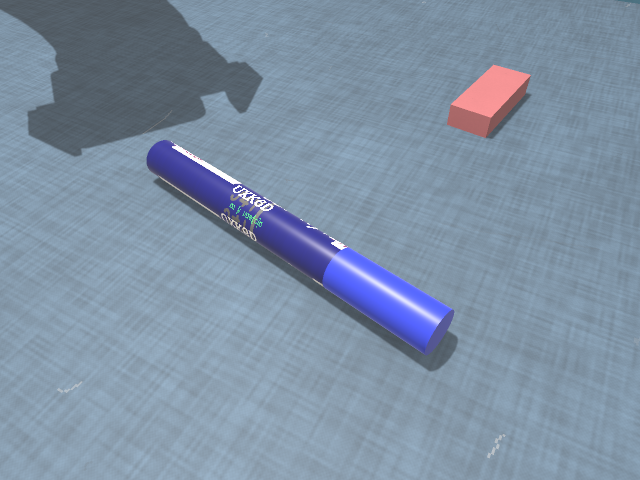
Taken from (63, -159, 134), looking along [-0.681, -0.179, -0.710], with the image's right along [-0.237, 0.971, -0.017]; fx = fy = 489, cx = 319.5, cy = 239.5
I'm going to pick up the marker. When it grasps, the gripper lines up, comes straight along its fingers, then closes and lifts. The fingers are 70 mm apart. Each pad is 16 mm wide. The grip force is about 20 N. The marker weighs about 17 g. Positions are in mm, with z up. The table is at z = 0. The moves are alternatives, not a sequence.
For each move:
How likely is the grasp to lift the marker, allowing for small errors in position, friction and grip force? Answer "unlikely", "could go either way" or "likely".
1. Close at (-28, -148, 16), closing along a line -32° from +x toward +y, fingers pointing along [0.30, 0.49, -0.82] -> could go either way
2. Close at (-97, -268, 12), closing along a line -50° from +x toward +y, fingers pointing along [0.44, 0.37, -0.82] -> unlikely
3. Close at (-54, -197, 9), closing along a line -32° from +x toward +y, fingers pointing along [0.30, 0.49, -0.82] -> likely
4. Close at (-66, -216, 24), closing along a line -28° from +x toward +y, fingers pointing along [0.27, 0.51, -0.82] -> unlikely
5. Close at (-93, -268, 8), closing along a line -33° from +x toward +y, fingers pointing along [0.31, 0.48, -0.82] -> likely
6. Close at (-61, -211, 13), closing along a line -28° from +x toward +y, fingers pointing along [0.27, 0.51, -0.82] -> likely
